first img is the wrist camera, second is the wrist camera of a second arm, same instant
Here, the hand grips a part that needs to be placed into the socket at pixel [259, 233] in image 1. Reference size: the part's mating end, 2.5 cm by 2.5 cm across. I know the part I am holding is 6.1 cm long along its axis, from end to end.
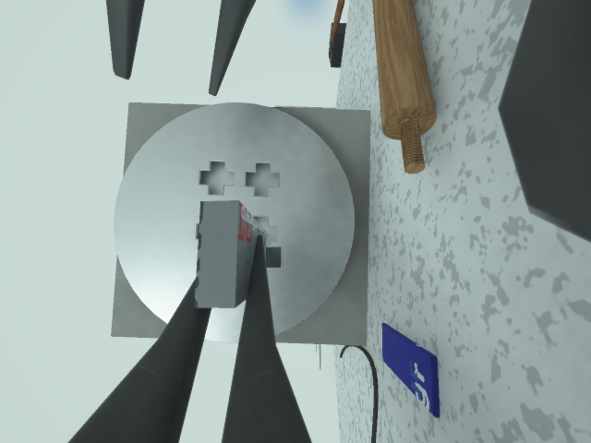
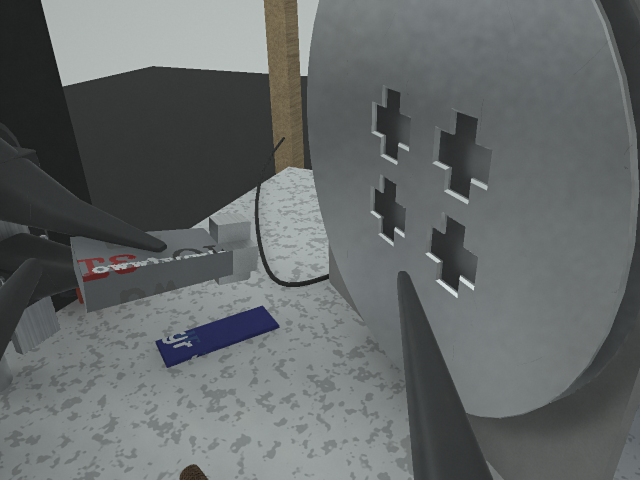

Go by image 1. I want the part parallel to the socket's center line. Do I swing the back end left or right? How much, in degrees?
right, 7°
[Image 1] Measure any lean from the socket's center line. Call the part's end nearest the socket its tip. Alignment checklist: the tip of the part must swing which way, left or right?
left
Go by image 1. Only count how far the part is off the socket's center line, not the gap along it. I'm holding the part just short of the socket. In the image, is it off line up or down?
down
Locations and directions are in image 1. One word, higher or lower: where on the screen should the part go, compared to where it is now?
higher
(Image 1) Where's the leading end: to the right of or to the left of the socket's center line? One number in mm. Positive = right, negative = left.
9
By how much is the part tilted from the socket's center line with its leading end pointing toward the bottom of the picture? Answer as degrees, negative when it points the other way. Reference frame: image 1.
6
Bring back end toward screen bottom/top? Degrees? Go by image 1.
Toward screen bottom, 6°
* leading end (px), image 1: (262,258)
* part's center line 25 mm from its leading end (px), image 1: (249,256)
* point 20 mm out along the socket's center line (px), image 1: (255,232)
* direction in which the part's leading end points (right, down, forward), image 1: [0.12, 0.16, 0.98]
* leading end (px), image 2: (245,246)
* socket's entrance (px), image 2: (386,210)
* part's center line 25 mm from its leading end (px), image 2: (183,255)
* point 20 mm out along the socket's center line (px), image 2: (342,220)
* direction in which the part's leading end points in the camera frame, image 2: [0.87, -0.14, 0.48]
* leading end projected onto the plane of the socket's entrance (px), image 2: (369,218)
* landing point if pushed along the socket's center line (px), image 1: (271,252)
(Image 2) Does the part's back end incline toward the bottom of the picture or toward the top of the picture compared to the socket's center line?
up
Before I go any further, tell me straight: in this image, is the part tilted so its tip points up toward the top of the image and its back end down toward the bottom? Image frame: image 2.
No
